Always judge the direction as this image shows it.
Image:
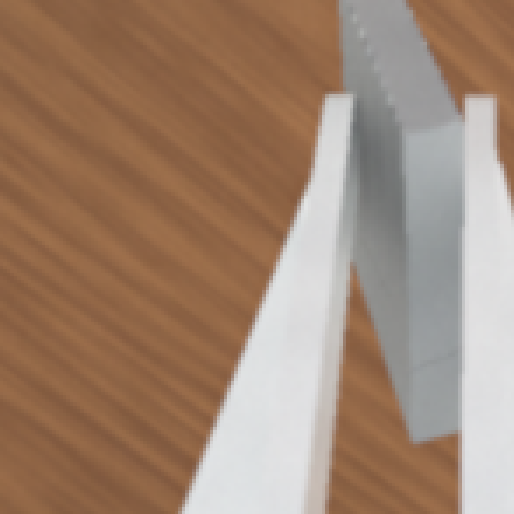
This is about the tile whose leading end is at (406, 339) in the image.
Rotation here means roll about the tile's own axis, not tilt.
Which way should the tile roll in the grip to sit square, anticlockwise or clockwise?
Clockwise
